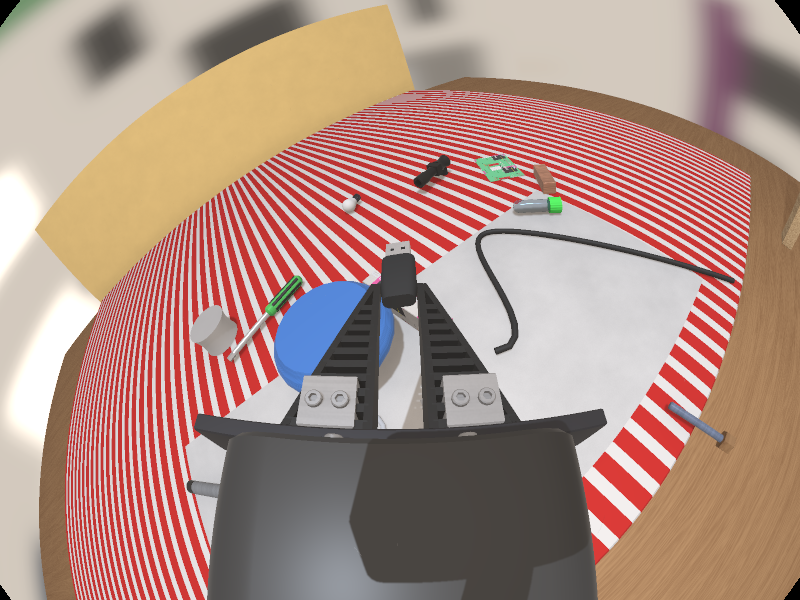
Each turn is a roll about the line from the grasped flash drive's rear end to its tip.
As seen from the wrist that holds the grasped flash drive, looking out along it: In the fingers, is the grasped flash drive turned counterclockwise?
yes
